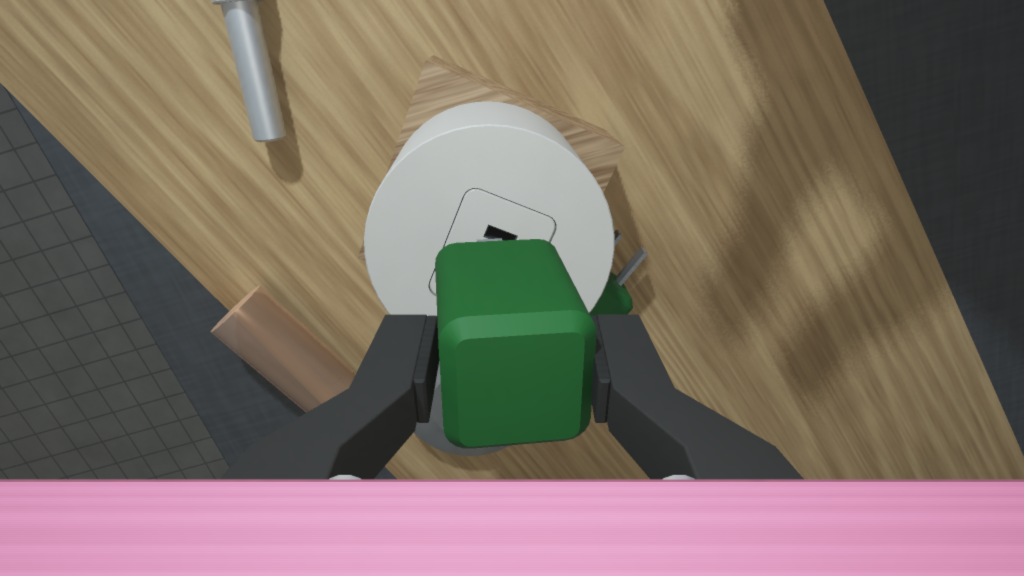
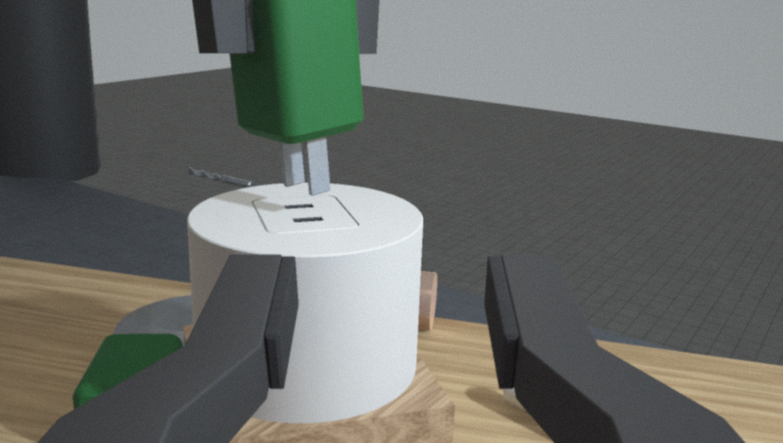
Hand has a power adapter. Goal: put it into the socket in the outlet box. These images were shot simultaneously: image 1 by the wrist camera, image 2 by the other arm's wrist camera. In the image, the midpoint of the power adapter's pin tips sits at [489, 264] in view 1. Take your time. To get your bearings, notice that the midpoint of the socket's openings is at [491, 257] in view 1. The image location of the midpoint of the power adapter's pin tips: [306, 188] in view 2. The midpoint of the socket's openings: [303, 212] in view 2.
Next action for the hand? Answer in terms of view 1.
Swing the power adapter's tail end 4 degrees left and 2 degrees to the near side, pivoting on its tip. Twist it 23 degrees clockwise, as seen from its tail end. Move the power adapter 0.0006 m right and 0.0008 m to the far side. Then push it straight in.

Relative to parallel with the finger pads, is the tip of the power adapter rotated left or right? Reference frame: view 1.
Left
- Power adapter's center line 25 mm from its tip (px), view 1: [500, 308]
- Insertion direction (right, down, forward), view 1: [-0.05, -0.39, 0.92]
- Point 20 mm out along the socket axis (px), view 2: [303, 145]
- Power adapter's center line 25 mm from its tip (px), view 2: [298, 102]
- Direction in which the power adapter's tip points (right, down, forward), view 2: [0.05, 0.94, 0.34]
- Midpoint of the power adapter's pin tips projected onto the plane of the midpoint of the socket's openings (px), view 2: [306, 213]
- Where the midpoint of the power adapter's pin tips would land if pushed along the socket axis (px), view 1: [489, 254]

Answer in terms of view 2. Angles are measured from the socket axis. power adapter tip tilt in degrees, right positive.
5

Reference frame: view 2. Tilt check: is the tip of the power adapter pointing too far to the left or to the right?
right
